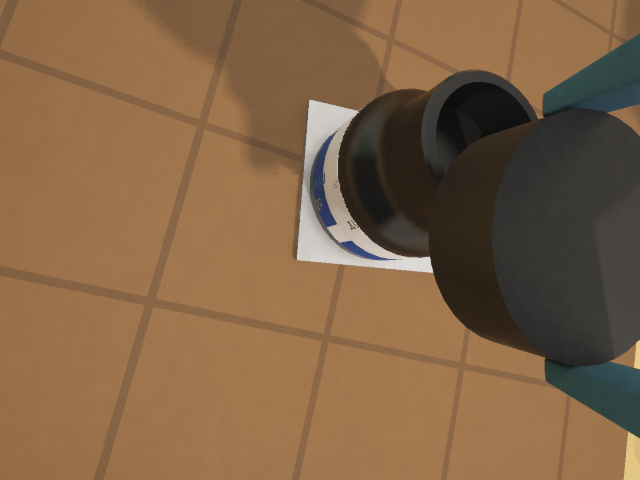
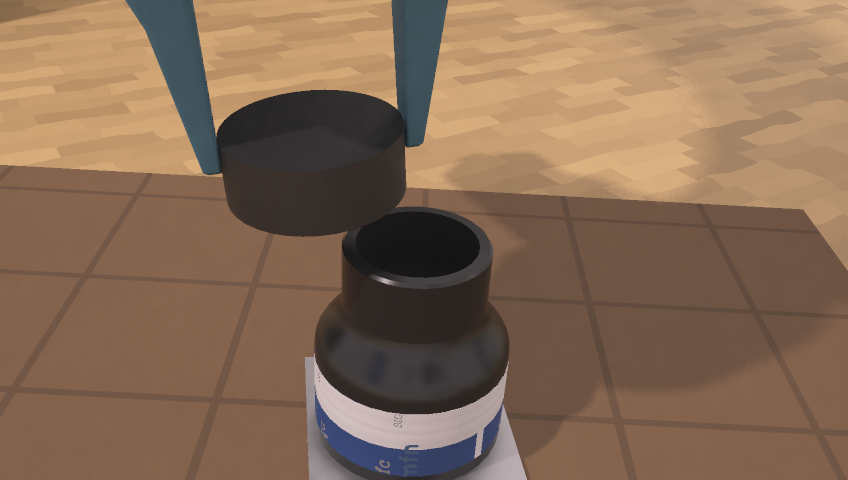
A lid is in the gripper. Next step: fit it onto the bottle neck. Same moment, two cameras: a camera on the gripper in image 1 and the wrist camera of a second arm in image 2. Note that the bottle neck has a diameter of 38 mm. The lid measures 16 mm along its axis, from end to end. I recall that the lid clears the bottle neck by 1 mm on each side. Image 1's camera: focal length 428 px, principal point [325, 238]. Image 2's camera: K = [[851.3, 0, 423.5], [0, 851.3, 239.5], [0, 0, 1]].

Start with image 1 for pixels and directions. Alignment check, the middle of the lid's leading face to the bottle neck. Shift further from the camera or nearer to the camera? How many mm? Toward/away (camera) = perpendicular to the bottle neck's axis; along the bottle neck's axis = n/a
12.5 mm further
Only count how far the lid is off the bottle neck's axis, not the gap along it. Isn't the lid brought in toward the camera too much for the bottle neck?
Yes
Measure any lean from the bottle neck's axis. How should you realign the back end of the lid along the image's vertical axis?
Tilt it up
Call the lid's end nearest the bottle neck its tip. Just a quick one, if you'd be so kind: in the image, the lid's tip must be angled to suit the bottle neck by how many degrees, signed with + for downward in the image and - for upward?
+4°
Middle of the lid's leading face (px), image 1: [516, 237]
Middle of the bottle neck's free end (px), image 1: [489, 144]
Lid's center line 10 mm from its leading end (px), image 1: [559, 237]
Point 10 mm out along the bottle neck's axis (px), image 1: [522, 131]
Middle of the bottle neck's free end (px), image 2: [417, 242]
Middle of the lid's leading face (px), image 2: [317, 188]
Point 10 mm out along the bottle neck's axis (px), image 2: [419, 207]
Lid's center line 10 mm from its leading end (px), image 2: [313, 151]
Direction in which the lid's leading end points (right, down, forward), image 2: [0.02, 0.84, 0.55]
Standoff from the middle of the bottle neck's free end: 13.4 mm
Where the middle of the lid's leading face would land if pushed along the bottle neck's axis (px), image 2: [318, 236]
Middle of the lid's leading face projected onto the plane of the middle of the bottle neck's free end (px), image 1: [472, 242]
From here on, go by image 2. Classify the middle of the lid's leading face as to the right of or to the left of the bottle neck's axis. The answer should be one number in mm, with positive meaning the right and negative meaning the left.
-24.9
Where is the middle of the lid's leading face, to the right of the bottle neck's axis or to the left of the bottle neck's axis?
Left
